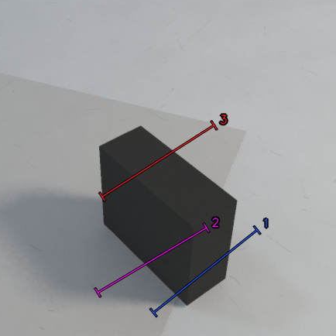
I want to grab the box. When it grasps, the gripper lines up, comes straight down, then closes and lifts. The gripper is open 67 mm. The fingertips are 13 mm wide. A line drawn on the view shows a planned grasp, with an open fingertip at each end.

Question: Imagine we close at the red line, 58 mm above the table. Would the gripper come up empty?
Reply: Yes
